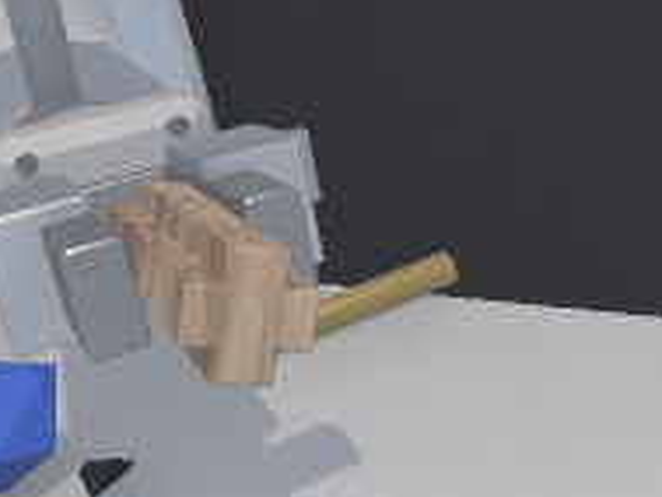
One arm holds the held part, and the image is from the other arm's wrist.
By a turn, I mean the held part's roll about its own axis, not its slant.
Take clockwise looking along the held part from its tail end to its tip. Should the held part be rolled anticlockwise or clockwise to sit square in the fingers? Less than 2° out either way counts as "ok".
clockwise
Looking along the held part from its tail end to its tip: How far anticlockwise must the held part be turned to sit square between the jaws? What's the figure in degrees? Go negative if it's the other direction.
-21
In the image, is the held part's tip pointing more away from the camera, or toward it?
toward
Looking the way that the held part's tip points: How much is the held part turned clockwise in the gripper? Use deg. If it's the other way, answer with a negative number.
-21
